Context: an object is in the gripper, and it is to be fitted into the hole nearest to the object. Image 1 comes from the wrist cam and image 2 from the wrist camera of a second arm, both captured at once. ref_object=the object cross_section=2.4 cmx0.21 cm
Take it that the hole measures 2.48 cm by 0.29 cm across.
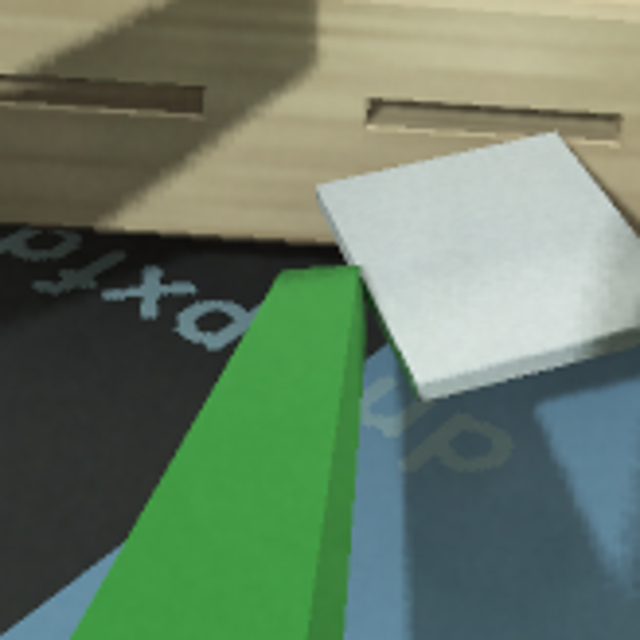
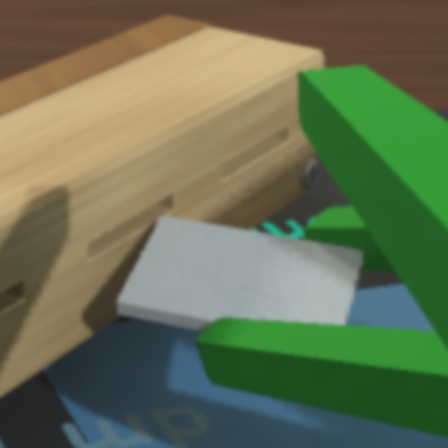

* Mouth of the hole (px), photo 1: (494, 121)
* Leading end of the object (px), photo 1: (437, 166)
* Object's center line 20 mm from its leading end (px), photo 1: (509, 278)
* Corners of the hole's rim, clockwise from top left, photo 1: (368, 100), (622, 117), (618, 143), (366, 126)
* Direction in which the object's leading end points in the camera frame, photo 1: [-0.30, -0.48, 0.82]
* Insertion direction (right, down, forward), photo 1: [-0.02, -0.48, 0.88]
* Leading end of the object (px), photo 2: (139, 262)
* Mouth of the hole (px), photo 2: (133, 225)
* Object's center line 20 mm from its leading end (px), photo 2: (269, 286)
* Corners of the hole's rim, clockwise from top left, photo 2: (89, 243), (175, 193), (174, 209), (88, 260)
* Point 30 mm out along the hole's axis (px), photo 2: (307, 281)
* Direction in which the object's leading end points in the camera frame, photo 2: [-0.92, -0.12, 0.37]
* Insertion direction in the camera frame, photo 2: [-0.77, -0.18, 0.60]
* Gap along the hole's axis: 5 mm
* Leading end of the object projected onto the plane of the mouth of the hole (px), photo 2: (113, 253)
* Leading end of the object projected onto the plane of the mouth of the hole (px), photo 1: (435, 143)

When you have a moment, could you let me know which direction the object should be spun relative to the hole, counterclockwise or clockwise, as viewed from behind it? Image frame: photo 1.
Clockwise

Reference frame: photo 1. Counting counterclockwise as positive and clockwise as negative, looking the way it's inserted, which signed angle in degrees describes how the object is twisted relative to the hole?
9°

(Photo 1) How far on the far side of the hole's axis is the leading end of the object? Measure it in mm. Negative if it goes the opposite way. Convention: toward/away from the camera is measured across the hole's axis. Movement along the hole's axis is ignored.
2

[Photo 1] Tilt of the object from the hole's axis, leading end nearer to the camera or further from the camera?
Nearer

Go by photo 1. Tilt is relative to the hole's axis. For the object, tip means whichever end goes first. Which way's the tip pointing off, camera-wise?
Toward the camera.
